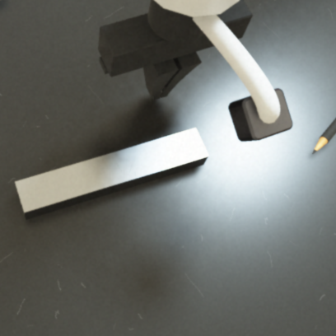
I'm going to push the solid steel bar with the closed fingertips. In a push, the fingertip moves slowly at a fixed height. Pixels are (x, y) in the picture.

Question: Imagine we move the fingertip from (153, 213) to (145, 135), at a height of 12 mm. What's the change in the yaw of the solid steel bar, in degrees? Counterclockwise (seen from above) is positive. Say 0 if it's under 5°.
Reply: 29

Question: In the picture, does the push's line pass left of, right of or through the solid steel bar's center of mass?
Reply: Right of it

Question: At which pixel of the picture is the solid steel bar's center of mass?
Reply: (112, 173)
